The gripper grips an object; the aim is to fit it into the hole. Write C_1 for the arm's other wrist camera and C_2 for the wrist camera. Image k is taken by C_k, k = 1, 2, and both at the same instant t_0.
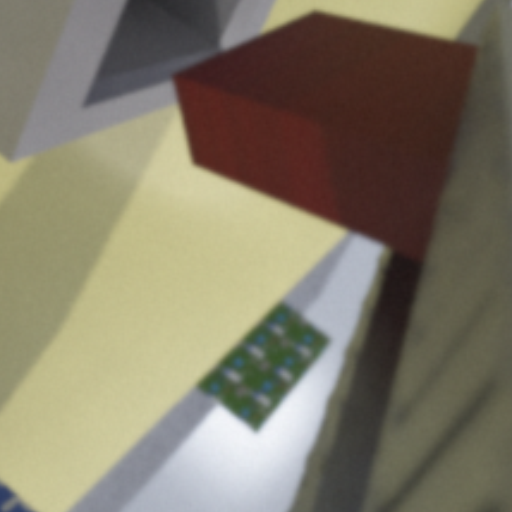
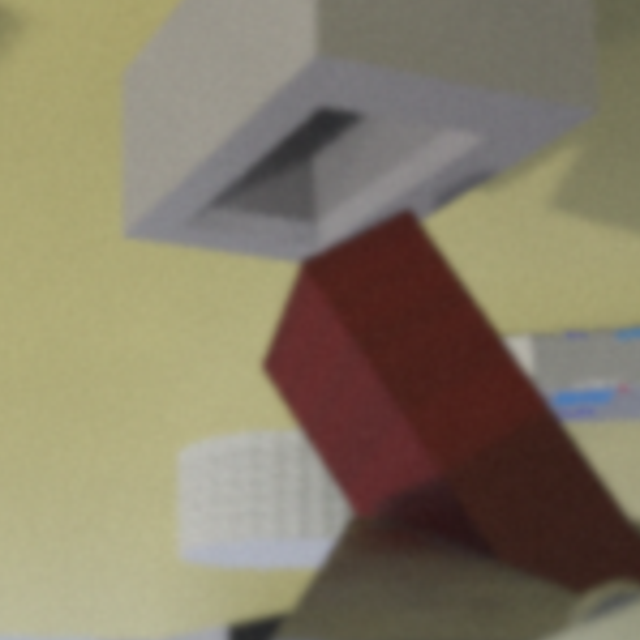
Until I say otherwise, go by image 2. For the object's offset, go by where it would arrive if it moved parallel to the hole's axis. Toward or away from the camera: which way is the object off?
Toward the camera

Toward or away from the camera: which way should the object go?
Away from the camera

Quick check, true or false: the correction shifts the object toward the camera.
False

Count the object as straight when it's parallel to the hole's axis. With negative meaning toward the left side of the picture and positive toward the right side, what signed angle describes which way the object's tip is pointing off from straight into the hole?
-29°

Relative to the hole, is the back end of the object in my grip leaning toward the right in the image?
Yes
